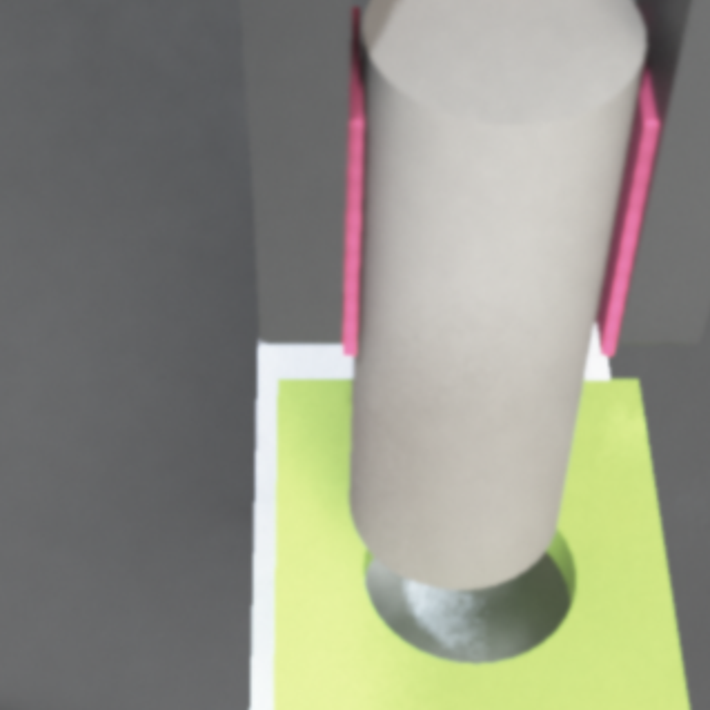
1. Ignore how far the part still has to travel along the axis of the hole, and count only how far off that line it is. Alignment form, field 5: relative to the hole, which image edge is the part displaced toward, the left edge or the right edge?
Left edge
